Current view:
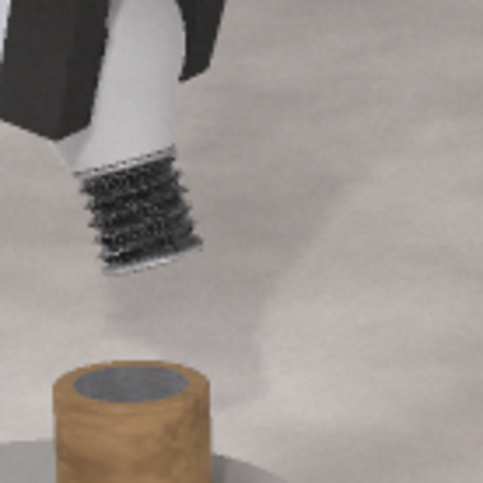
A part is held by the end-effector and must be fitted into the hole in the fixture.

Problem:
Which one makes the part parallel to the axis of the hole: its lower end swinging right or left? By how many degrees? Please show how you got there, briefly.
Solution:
Lower end at (154, 262)
20 mm back along its center line: (117, 138)
If it were straight, that would be at (150, 138)
The difference has a component of 32.7 px left
At about 6.59 px/mm, that's 32.7 / 6.59 = 5.0 mm
Its upper end leans asin(5.0 / 20) = 14° that way, so its lower end points right
Final answer: left, 14 deg
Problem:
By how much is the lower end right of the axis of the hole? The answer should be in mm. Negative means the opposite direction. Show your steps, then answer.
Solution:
Lower end at (154, 262), hole at (131, 383)
Gap along the axis ≈ 16.8 mm
Pushed straight in, it lands at (157, 364)
Its miss has a component of 27.3 px right
Scale that way ≈ 6.51 px/mm
Offset = 27.3 / 6.51 = 4.2 mm
Final answer: +4.2
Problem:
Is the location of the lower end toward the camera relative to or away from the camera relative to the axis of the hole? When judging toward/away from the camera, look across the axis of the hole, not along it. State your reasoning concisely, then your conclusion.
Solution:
Lower end at (154, 262), hole at (131, 383)
Gap along the axis ≈ 16.8 mm
Pushed straight in, it lands at (157, 364)
Its miss has a component of 18.7 px away from the camera
Scale that way ≈ 2.05 px/mm
Offset = 18.7 / 2.05 = 9.1 mm
Final answer: away
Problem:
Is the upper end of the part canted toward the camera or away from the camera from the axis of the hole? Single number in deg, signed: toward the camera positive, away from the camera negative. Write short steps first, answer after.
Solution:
If it were straight, the part would be seen about 73° from end-on
It's seen about 84° from end-on
Its upper end leans 84 - 73 = 11° away from the camera, so its lower end points toward the camera
Final answer: -11
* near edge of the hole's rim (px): (131, 402)
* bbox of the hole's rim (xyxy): [73, 365, 188, 402]
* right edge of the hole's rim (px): (188, 382)
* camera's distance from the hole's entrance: 57.2 cm
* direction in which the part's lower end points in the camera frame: [0.24, 0.95, 0.21]
